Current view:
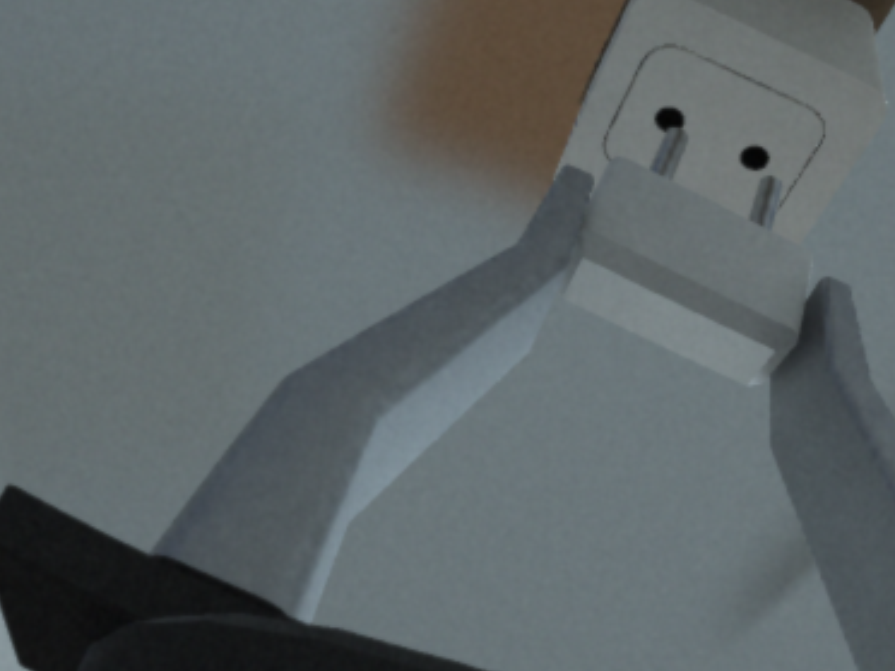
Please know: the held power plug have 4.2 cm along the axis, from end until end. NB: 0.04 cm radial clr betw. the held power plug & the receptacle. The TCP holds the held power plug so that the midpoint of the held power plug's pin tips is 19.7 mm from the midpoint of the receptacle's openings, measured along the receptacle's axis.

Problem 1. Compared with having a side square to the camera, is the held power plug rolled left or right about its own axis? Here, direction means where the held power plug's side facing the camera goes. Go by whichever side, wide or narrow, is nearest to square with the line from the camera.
Right
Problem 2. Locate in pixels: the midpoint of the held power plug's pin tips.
[724, 159]
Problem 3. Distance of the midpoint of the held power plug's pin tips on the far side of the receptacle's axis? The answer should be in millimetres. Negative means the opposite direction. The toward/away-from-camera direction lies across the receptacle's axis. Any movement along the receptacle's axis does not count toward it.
-8
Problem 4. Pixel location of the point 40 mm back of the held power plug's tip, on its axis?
[670, 315]
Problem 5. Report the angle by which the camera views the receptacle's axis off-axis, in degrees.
31 degrees
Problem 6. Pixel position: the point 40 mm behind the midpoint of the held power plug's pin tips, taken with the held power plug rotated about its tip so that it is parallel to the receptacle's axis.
[706, 306]
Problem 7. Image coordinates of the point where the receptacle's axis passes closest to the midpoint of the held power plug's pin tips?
[704, 193]
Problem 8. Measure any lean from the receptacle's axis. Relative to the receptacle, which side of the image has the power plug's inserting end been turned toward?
Right
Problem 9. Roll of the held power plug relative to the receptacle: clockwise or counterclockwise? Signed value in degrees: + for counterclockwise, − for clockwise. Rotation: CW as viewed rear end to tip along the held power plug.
0
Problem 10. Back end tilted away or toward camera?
away
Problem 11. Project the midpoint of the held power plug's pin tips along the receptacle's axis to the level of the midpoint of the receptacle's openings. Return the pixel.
[731, 106]
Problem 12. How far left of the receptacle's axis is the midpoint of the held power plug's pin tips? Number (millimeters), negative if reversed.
-3
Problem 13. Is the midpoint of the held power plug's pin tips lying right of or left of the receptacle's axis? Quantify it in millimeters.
Right, 3 mm
